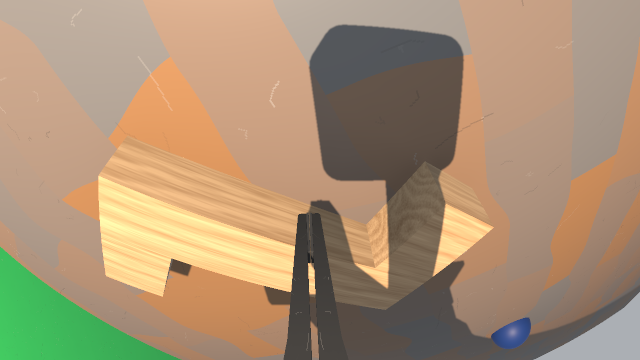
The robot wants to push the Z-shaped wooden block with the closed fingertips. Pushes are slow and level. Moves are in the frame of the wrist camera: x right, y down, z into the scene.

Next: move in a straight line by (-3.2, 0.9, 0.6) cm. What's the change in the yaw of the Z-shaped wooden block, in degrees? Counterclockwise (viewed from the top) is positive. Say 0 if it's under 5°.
11
